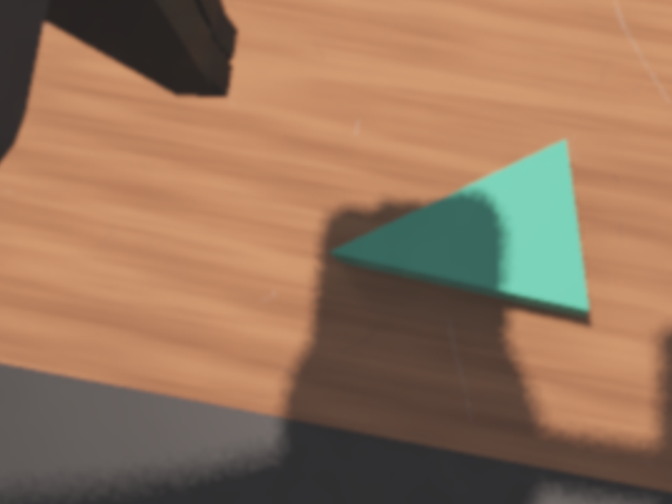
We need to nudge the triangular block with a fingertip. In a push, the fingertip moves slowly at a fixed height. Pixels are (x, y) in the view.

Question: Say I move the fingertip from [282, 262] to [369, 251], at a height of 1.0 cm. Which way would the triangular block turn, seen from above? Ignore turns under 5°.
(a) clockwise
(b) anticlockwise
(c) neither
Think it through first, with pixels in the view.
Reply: In the view, it goes mostly right.
The center of mass is at [496, 238].
The push's line passes through the center of mass.
Pushing right, through the center of mass, slides it with almost no turn.
Answer: c
